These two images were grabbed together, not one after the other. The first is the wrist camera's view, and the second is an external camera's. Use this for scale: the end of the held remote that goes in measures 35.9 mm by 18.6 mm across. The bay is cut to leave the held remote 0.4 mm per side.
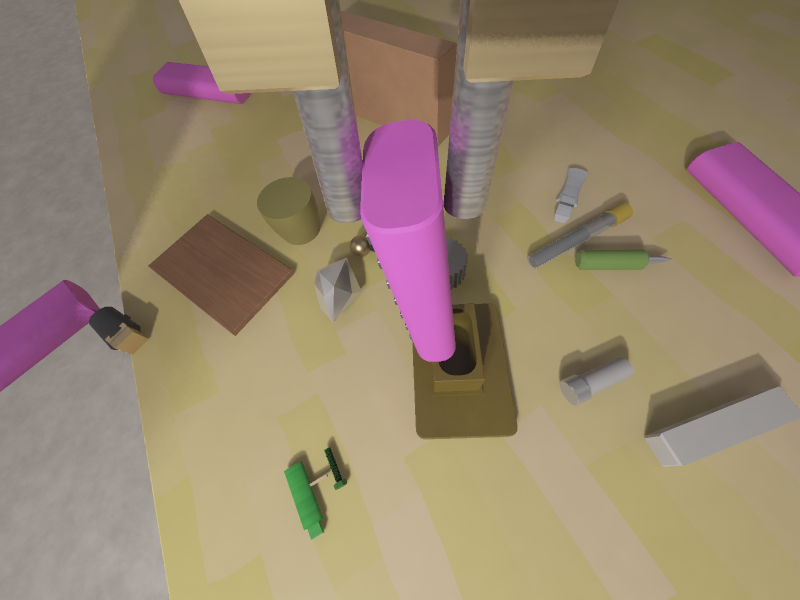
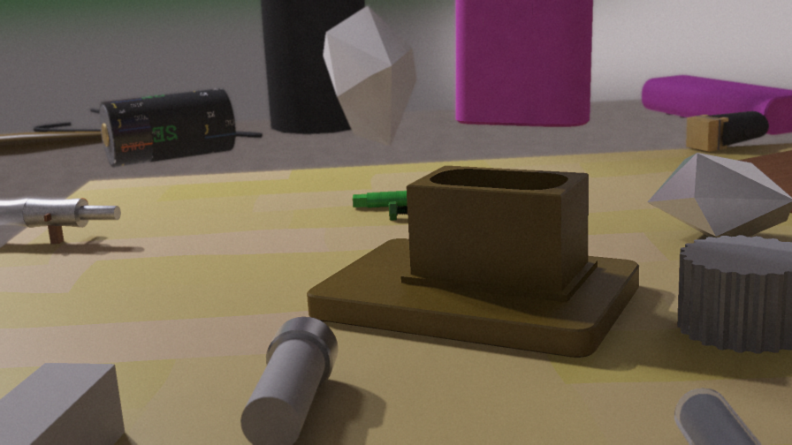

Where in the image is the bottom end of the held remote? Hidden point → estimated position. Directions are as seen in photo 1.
(434, 326)

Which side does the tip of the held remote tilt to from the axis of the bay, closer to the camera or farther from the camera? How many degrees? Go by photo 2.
5° closer

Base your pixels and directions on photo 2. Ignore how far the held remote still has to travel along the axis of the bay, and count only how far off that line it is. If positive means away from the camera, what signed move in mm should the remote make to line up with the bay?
-9.0 mm

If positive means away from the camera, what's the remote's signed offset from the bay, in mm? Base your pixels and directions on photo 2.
+9.0 mm

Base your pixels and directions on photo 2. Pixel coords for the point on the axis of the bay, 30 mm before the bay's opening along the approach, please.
(495, 65)

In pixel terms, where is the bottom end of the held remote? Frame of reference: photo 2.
(521, 123)

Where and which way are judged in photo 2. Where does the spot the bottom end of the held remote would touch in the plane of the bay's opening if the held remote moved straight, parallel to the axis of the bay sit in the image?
(522, 170)

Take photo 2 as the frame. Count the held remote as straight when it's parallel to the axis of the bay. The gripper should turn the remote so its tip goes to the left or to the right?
So the tip goes to the right.

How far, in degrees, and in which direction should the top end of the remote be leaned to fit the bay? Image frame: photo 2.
2° to the left

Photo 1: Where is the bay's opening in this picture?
(455, 340)

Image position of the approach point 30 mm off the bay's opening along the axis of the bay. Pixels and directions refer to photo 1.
(459, 317)

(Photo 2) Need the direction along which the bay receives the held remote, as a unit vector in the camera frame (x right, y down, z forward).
[0.05, 0.96, 0.27]

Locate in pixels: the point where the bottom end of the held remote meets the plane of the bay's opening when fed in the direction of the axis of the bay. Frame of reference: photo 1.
(434, 335)

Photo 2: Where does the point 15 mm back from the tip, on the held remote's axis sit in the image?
(522, 66)

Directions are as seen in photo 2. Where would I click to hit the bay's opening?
(497, 178)

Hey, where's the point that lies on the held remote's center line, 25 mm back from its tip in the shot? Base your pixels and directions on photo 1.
(429, 305)

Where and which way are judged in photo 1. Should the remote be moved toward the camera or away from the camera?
toward the camera
